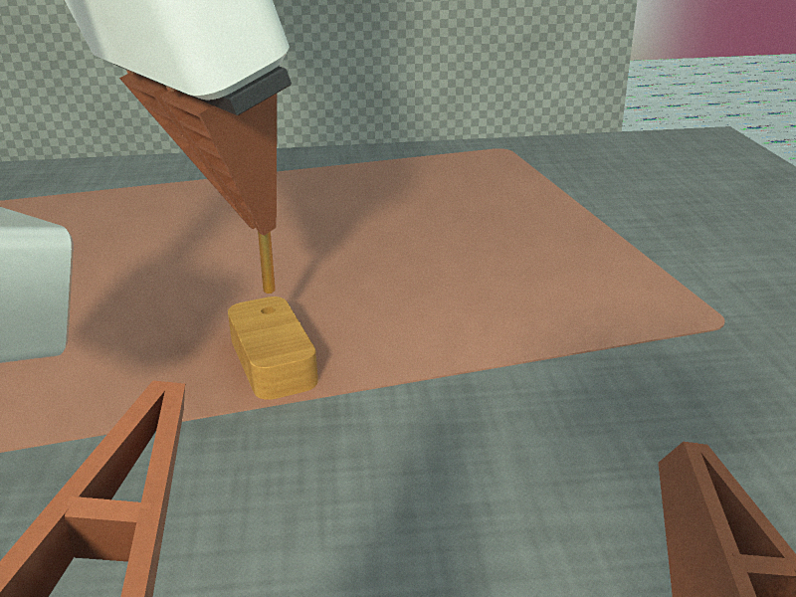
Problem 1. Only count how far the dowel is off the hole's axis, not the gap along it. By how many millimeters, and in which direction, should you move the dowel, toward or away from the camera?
3.1 mm toward the camera

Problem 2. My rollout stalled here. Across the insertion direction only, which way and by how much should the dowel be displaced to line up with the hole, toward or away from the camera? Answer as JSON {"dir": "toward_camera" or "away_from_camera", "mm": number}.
{"dir": "toward_camera", "mm": 3.1}

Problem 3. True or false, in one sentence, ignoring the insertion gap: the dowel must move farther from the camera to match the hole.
False, it must not move farther from the camera.

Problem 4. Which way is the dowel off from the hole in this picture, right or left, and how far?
Right, 1.4 mm

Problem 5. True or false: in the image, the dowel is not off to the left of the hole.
True
